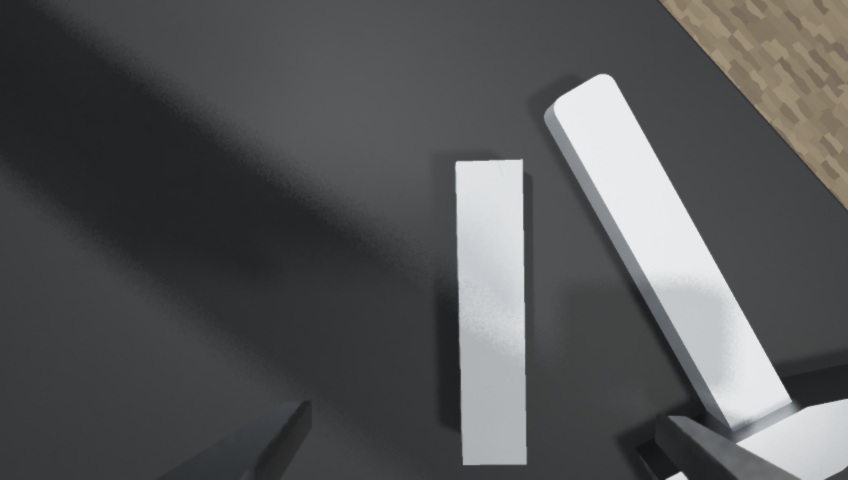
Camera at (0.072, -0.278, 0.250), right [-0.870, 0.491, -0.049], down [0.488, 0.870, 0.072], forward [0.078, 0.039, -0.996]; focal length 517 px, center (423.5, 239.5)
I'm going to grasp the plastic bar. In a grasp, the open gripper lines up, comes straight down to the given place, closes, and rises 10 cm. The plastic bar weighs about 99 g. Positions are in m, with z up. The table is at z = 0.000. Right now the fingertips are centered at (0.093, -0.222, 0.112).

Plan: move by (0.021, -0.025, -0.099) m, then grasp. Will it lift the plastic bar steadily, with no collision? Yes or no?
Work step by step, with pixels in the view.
Open fingertips: (303, 302) and (502, 308)
Their height above the table: 0.012 m
Way in: a finger hits the plastic bar at (511, 308).
Answer: No

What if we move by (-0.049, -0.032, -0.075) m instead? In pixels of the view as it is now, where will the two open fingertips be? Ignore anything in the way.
(423, 217) and (654, 222)

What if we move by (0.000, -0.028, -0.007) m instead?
(271, 320) and (597, 330)

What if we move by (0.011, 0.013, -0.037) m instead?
(331, 418) and (600, 429)

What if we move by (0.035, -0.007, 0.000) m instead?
(193, 451) and (526, 465)

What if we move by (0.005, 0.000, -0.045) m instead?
(333, 369) and (592, 378)
